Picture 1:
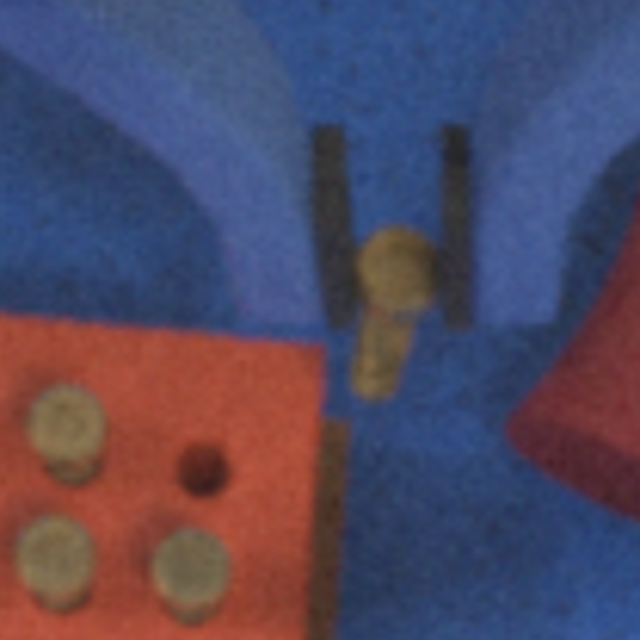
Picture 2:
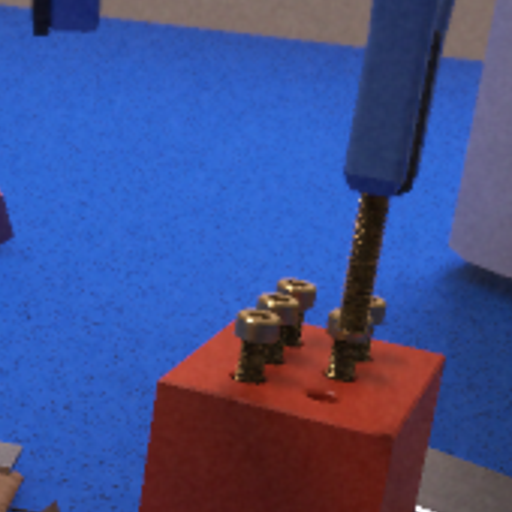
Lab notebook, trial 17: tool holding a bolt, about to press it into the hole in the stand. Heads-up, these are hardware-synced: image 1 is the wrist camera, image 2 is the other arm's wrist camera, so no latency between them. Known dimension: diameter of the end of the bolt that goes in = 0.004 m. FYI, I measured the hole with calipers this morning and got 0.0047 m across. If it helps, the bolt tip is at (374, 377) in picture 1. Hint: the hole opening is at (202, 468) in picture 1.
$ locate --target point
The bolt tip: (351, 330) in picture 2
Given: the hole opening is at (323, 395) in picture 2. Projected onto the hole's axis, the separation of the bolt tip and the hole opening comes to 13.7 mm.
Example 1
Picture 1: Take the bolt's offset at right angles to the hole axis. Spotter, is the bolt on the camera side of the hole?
No
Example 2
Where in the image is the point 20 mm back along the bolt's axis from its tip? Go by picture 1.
(395, 283)
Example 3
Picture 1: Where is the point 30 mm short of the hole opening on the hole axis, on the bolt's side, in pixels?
(205, 343)
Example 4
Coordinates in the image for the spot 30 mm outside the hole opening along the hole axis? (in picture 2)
(360, 183)
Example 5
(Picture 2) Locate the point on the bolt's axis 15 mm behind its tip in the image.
(372, 215)
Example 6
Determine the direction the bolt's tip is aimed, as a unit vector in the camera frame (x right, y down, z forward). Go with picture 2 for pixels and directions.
[-0.11, 0.95, 0.28]
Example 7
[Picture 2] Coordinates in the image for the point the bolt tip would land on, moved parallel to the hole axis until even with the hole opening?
(332, 431)
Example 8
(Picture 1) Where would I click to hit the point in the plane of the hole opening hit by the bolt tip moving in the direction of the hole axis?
(362, 431)
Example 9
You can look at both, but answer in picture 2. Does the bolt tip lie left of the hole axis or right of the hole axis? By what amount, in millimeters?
right, 2 mm
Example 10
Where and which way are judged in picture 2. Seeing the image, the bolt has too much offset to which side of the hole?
The right
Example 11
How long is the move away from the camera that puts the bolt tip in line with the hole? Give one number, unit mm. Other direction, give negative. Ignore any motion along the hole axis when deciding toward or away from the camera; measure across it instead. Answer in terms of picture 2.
14
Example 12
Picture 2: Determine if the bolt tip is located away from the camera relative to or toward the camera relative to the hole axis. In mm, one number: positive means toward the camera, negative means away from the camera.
14
